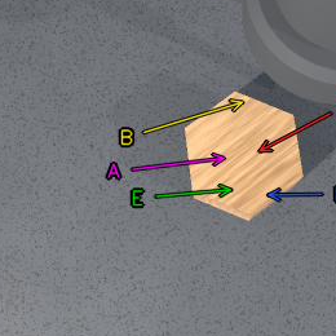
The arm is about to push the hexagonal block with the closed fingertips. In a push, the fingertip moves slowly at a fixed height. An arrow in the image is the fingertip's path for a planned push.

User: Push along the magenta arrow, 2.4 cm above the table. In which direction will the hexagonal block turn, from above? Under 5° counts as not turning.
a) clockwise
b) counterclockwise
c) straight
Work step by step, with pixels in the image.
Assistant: The push goes from (132, 169) to (223, 158).
In the image, it goes mostly right.
The center of mass is at (242, 157).
The push's line passes through the center of mass.
Pushing right, through the center of mass, slides it with almost no turn.
Answer: c
